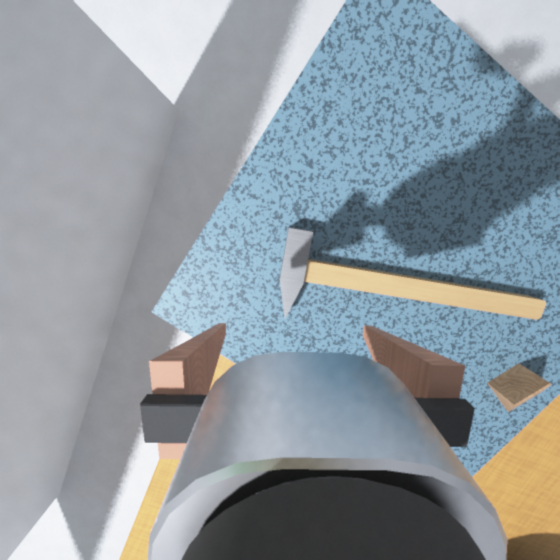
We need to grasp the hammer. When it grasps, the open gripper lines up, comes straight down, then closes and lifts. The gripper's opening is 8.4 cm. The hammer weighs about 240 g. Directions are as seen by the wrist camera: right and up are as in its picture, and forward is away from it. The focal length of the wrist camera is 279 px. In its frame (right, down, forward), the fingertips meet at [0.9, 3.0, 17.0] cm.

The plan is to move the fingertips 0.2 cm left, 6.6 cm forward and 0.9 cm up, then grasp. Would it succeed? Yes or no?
No
